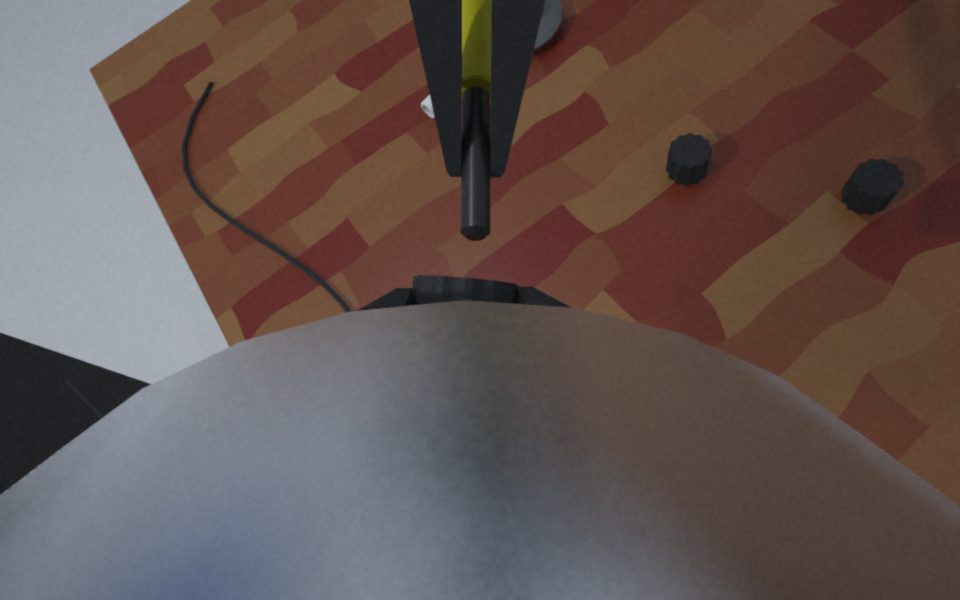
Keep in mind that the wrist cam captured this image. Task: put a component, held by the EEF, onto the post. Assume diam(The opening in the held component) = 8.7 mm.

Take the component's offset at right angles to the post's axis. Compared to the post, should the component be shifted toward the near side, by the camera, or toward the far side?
Toward the far side, 2.9 mm.
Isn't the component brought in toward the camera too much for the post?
Yes
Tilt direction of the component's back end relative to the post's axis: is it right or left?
Left
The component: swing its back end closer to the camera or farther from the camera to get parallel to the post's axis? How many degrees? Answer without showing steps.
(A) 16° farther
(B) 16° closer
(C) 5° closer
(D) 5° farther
B
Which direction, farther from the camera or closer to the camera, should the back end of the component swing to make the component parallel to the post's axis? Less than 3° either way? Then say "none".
Closer
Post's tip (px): [475, 237]
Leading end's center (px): [466, 280]
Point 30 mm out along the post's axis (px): [474, 344]
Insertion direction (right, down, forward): [0.00, -0.95, 0.30]
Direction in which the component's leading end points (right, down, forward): [0.08, -1.00, 0.03]
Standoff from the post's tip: 13.7 mm
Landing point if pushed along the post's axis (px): [466, 232]
